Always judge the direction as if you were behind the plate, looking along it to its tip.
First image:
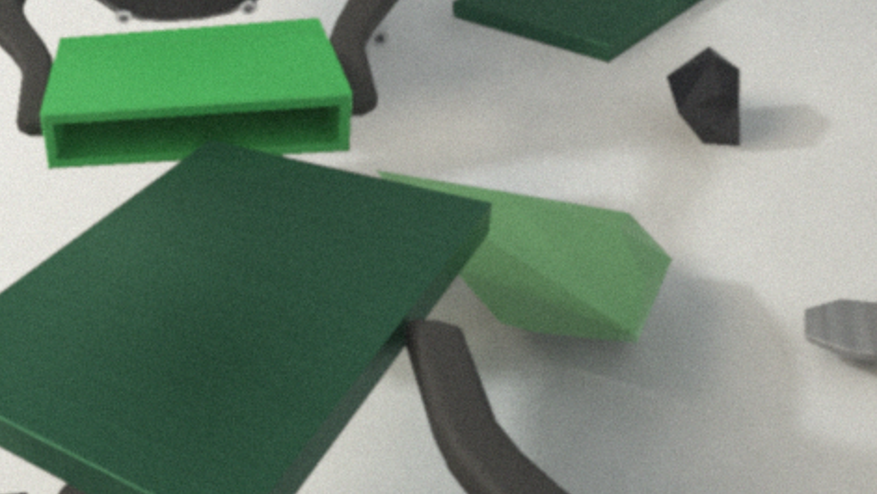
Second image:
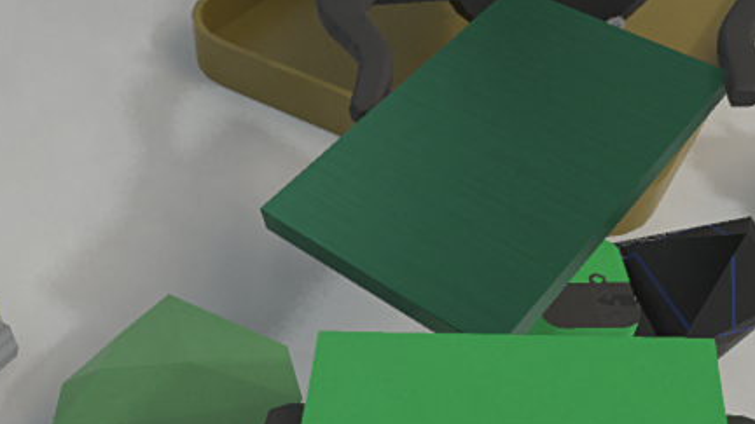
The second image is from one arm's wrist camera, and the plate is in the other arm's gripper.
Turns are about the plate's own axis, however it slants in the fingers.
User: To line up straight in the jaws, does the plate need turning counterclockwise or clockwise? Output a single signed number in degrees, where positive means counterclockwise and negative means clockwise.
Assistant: -4.5

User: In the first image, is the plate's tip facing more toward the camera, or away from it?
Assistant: away

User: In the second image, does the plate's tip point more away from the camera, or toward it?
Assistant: toward
